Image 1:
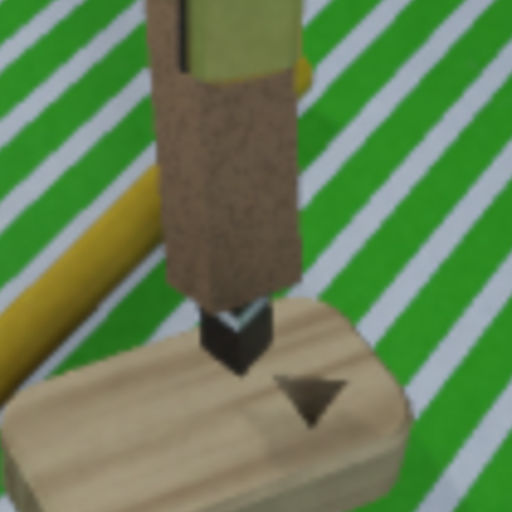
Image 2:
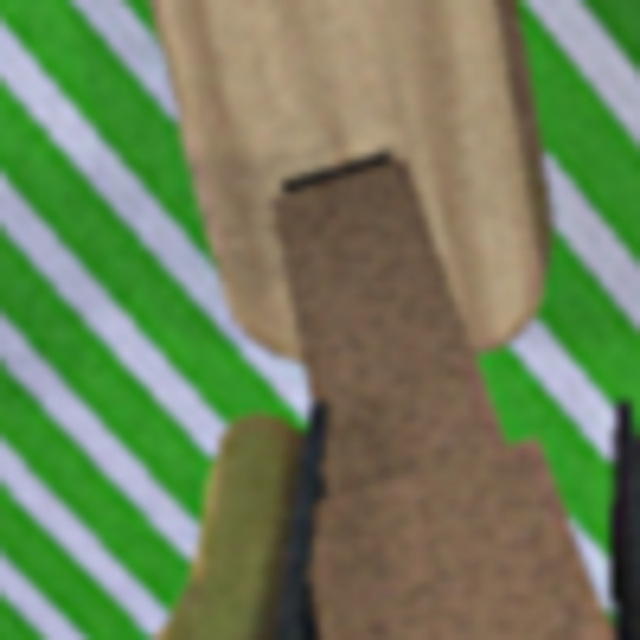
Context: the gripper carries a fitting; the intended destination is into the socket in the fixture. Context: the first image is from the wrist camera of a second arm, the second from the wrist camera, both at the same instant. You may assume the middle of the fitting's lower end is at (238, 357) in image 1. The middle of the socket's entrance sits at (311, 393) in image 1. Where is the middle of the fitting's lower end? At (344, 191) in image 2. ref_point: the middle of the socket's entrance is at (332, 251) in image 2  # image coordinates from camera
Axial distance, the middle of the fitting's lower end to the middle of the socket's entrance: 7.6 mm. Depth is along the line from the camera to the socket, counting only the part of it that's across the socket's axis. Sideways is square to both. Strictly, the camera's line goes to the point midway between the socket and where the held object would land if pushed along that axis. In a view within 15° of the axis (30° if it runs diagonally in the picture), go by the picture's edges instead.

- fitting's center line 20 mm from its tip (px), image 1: (231, 228)
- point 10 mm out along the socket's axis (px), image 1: (319, 346)
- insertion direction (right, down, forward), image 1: [-0.01, 0.65, 0.76]
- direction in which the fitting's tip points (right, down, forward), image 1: [0.10, 0.84, 0.53]
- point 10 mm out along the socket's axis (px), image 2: (309, 305)
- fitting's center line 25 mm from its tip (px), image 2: (382, 330)
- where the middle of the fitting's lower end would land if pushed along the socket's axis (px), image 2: (360, 154)
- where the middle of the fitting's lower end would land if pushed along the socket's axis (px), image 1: (233, 393)
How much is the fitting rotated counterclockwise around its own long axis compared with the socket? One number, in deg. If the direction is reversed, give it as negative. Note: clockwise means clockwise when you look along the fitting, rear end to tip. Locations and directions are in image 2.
3.8
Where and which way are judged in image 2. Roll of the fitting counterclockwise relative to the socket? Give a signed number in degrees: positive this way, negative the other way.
3.8
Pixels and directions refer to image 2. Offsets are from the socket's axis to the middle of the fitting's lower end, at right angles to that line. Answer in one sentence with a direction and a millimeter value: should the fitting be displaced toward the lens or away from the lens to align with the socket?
It should be displaced 10.8 mm away from the lens.
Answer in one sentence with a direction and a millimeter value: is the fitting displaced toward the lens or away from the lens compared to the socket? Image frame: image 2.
It is displaced 10.8 mm toward the lens.
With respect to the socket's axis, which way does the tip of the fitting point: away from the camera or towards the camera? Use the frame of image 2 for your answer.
away
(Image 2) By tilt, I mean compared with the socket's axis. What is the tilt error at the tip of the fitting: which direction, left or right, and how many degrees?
Left, 16.3°
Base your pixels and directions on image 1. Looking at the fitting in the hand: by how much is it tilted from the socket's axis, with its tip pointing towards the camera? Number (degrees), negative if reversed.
15.7
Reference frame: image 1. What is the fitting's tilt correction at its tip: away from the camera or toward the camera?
The tip needs 15.7° away from the camera.
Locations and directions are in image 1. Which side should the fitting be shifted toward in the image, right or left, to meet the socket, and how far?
Right, 10.7 mm
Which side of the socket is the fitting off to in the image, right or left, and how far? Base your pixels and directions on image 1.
Left, 10.7 mm
